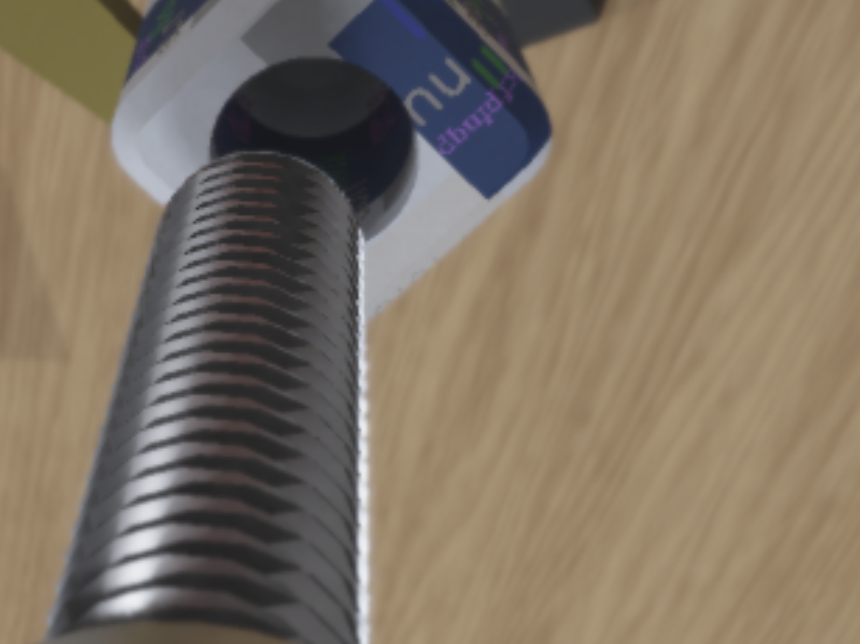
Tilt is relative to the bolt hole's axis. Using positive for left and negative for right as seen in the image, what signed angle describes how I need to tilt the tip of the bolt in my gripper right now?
2°
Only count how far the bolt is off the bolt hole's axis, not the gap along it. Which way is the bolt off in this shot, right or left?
It's off to the left.
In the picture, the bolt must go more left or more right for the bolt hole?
More right
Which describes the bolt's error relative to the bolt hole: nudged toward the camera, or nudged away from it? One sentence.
It's nudged away from the camera.
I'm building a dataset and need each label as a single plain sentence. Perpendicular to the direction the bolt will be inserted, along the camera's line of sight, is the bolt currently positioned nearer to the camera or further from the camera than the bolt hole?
It is positioned further from the camera.
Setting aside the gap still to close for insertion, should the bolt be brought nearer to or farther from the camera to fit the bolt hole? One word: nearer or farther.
nearer
